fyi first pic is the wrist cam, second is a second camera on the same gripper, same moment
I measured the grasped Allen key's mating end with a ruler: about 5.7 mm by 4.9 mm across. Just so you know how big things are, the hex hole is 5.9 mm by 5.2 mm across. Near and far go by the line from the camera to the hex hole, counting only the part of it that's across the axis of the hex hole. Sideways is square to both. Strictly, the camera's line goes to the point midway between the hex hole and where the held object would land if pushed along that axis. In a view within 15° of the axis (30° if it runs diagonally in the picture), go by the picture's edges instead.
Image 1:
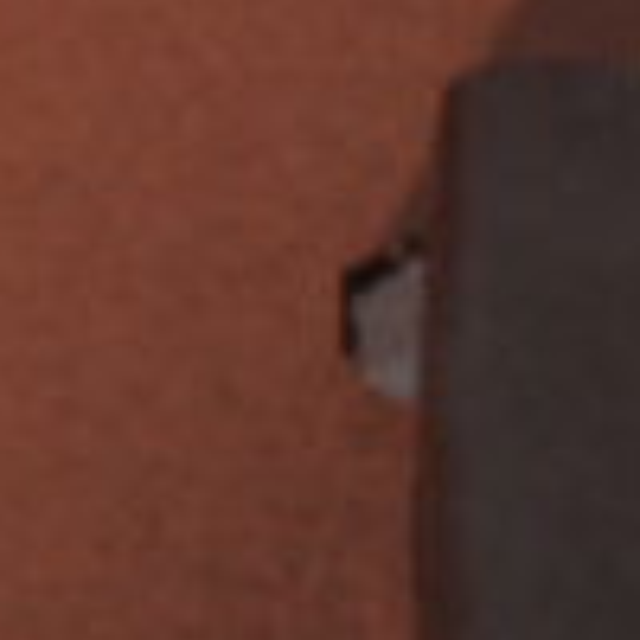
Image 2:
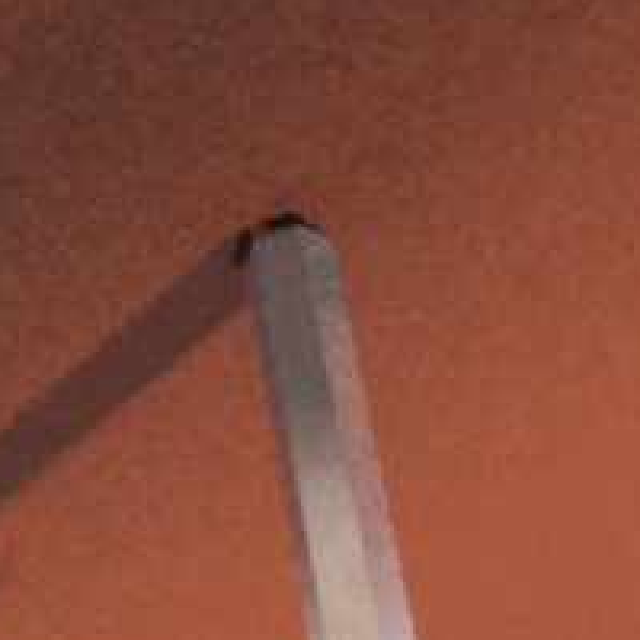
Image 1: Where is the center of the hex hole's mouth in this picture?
(413, 313)

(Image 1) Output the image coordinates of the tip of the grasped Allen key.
(422, 338)

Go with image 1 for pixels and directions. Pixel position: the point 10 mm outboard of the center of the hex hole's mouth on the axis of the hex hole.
(481, 282)

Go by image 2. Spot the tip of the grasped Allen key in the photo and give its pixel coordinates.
(286, 252)

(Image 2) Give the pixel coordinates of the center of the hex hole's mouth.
(276, 246)

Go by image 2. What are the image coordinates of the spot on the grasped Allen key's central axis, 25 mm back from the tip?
(349, 578)

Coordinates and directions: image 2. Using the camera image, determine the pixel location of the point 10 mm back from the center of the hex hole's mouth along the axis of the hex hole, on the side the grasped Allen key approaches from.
(299, 366)

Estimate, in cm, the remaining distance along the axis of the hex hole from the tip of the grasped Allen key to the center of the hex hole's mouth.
0.16 cm

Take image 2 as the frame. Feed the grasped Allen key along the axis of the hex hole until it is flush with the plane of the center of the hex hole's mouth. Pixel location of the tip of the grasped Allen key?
(282, 234)

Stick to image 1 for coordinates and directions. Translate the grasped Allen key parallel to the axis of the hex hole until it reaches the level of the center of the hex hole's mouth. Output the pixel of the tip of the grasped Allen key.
(412, 342)

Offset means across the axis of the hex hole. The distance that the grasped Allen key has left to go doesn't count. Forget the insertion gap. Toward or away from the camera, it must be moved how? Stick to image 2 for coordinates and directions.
Away from the camera

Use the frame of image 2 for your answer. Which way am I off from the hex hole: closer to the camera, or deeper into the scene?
Closer to the camera.
